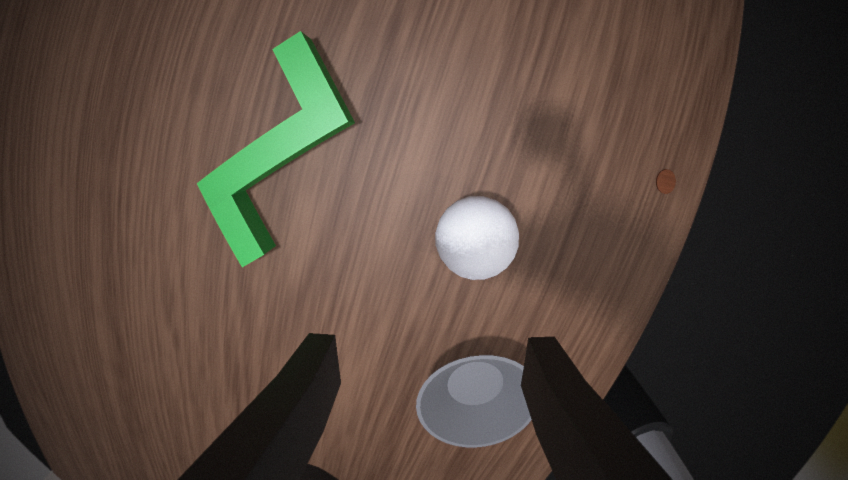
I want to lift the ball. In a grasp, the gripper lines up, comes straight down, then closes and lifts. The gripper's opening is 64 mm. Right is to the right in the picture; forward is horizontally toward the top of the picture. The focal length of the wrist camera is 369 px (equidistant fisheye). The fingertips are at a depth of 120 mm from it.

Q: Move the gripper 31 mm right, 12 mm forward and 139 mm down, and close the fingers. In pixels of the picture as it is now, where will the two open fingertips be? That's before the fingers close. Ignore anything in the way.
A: (431, 230) and (524, 231)

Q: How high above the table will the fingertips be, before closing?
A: 36 mm

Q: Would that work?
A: Yes.
